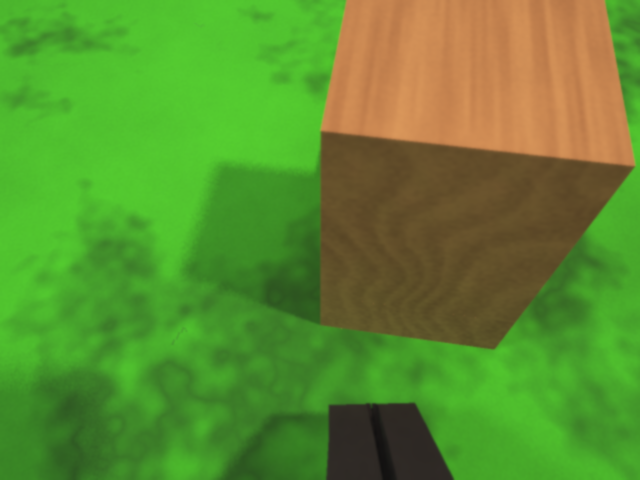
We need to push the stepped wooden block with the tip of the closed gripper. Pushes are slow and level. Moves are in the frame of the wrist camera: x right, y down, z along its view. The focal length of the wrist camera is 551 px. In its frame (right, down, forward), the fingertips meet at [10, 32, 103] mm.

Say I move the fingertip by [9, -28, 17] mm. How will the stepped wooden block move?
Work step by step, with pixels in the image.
The push goes from [370, 412] to [406, 257].
In the image, it goes mostly up.
The center of mass is at [431, 157]. Projected to the push's height, it's at [428, 171].
The push's line passes through the center of mass.
Pushing up, through the center of mass, slides it with almost no turn.
Answer: It slides along with almost no turn.
